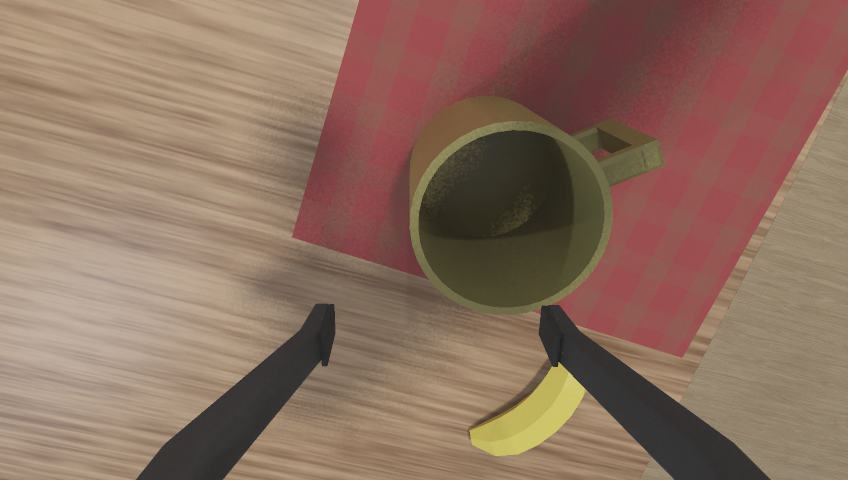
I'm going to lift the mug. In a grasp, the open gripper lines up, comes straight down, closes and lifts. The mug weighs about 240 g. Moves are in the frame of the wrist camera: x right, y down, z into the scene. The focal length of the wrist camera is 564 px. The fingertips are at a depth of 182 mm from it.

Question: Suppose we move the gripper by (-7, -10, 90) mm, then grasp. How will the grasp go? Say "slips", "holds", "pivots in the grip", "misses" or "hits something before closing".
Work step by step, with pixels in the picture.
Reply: Open fingertips: (350, 272) and (487, 273)
Their height above the table: 61 mm
Way in: a finger hits the mug at (497, 306).
Answer: hits something before closing
